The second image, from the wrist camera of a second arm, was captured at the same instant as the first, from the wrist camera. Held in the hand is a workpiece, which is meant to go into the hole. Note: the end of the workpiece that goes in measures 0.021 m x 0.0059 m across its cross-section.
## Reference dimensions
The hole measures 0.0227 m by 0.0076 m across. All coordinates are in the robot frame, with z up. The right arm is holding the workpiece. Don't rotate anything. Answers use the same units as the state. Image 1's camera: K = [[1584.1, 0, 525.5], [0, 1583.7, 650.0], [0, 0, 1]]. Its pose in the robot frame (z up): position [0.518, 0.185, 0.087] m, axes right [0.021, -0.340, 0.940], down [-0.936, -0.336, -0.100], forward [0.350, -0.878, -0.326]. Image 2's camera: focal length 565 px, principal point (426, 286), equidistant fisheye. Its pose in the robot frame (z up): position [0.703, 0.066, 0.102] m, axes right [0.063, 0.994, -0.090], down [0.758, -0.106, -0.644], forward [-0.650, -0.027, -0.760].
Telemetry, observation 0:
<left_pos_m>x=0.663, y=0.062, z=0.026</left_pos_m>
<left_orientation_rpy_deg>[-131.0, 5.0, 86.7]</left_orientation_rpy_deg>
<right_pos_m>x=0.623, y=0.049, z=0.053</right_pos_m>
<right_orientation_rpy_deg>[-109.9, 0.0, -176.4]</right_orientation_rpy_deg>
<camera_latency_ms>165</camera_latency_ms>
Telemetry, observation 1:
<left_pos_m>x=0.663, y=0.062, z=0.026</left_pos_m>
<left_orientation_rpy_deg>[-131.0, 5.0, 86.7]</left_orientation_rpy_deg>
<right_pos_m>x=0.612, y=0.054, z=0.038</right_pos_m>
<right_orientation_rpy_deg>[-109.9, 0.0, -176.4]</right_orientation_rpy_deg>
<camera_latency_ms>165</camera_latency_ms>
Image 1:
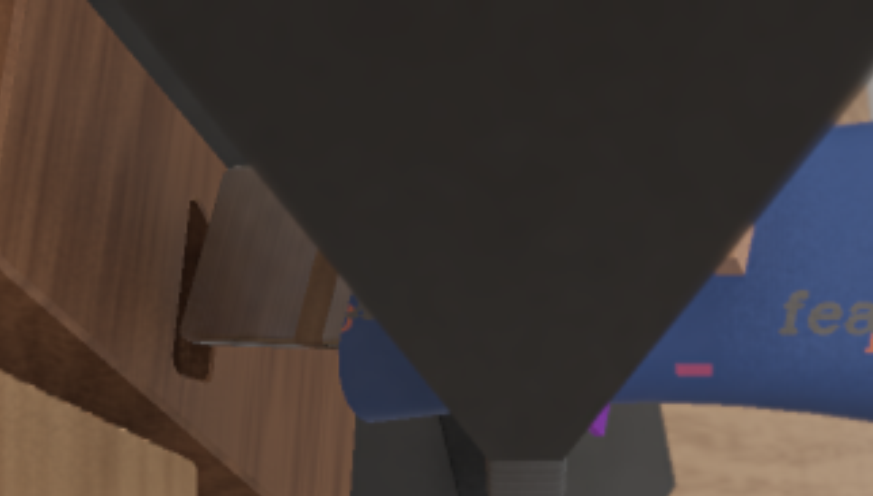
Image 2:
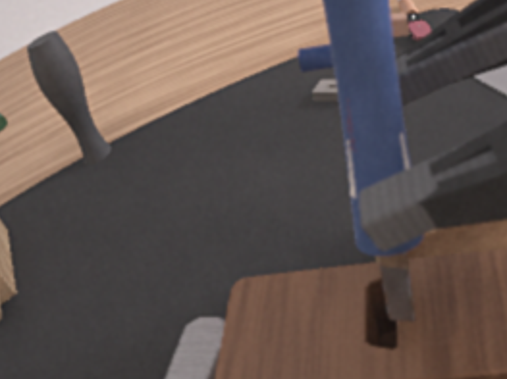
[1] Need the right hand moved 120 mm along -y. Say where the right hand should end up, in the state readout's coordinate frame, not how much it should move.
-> x=0.612, y=-0.066, z=0.038
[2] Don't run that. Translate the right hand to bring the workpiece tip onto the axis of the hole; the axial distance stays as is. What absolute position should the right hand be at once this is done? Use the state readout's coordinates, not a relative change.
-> x=0.612, y=0.049, z=0.038
